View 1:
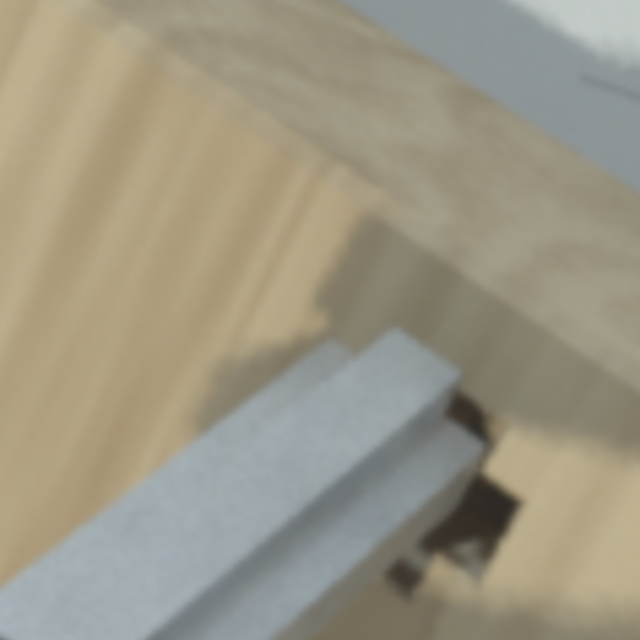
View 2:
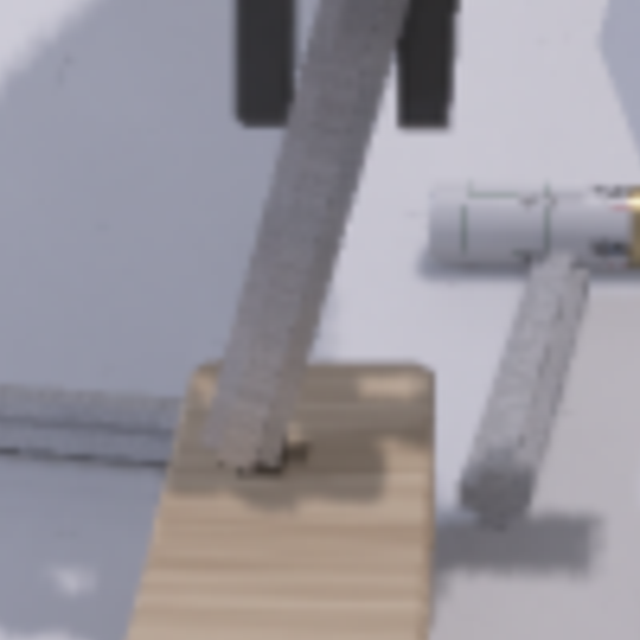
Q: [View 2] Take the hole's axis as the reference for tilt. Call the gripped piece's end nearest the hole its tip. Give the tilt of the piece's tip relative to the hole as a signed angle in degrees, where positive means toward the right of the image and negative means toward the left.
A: -17°
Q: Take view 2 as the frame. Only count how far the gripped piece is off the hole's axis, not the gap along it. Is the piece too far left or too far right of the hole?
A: left
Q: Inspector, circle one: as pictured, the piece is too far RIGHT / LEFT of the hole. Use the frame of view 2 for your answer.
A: Left
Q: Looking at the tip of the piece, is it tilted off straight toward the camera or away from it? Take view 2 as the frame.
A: Toward
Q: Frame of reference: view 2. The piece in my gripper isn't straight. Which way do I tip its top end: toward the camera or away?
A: Toward the camera.
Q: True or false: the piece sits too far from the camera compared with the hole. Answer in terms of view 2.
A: False
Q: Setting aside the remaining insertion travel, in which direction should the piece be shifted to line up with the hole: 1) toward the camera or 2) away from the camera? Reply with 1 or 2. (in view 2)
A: 2
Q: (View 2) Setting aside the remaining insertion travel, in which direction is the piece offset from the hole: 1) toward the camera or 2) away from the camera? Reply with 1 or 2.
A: 1
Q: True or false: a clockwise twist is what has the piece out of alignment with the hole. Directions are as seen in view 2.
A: True
